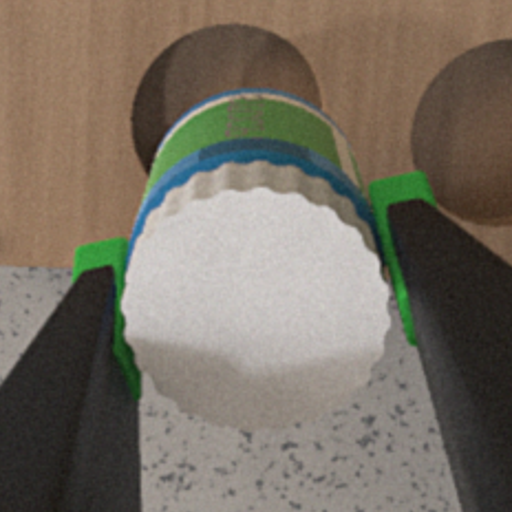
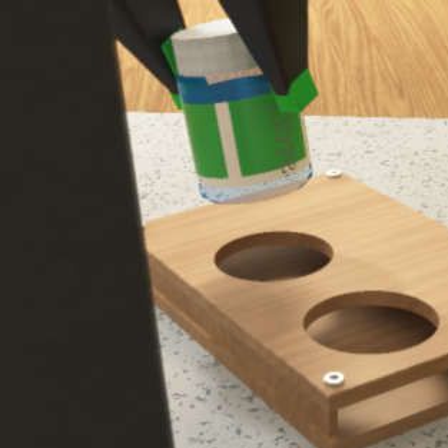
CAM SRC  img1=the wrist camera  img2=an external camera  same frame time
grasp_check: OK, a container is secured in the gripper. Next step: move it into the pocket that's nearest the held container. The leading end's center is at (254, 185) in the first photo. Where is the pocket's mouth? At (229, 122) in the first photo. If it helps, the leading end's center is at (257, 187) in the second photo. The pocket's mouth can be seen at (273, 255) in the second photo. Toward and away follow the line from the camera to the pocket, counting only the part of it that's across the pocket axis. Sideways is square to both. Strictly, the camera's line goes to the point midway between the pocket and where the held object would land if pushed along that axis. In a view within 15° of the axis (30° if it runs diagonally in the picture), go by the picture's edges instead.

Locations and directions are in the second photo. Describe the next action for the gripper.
Swing the container's tail end 6° right and 6° toward the camera, pivoting on its leading end. Move the container 0.0043 m right and 0.0044 m away from the camera. Then slide it straight in.
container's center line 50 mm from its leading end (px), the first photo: (254, 296)
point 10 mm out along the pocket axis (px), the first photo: (235, 133)
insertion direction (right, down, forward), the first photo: [-0.06, -0.23, 0.97]
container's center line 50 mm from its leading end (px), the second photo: (230, 43)
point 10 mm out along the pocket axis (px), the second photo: (272, 230)
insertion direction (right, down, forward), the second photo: [0.06, 0.87, 0.49]
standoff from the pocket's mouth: 0.0282 m
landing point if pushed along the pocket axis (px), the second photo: (262, 261)
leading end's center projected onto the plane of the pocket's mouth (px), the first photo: (236, 148)
